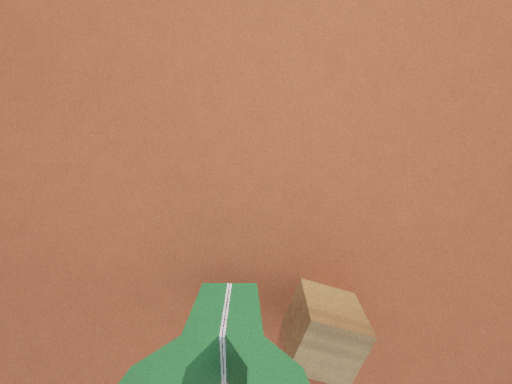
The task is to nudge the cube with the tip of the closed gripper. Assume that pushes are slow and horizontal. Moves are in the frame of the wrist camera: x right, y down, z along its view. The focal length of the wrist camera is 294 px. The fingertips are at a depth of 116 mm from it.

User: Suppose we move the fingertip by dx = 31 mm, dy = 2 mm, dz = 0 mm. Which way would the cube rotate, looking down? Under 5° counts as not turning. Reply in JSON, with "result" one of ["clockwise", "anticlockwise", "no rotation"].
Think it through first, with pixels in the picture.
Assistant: The push goes from (230, 303) to (307, 307).
In the picture, it goes mostly right.
The center of mass is at (323, 330).
The push's line passes above the center of mass.
Pushing right, above the center of mass, turns it clockwise.
Answer: {"result": "clockwise"}

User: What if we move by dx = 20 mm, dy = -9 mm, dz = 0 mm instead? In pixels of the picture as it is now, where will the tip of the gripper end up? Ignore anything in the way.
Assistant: (280, 280)
